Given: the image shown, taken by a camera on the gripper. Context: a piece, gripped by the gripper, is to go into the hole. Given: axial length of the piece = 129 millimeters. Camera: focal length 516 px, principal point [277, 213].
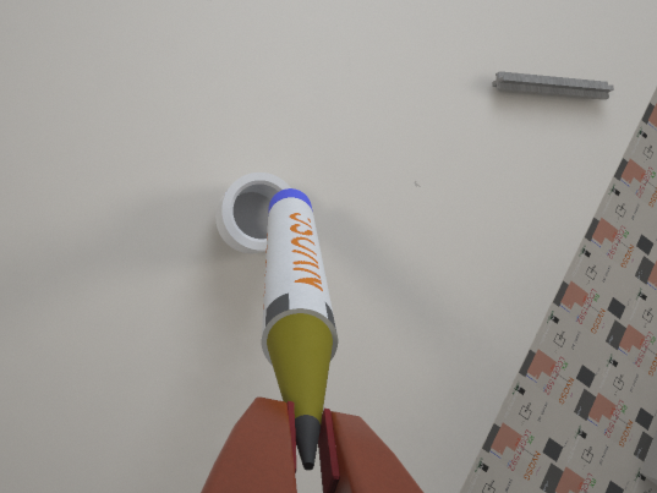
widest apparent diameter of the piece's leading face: 38 px
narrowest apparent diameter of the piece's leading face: 36 px
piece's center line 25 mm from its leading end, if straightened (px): [308, 198]
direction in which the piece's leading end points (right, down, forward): [0.00, -0.32, 0.95]
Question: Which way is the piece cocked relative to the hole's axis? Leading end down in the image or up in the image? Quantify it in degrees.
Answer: up, 26.7 deg
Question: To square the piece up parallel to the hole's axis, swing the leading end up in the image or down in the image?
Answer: down
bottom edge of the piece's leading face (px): [289, 226]
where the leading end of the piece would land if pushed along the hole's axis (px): [283, 212]
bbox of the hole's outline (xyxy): [233, 183, 288, 238]
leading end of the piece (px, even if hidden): [290, 208]
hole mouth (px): [261, 210]
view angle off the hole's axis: 14.0 deg
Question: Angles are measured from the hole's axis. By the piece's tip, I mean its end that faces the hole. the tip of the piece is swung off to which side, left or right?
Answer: right
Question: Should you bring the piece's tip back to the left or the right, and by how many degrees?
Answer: The left, 11.8°
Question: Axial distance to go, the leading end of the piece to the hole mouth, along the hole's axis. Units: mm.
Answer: Hard to tell from nearly end-on: about 7 to 29 mm. A side view would settle it.
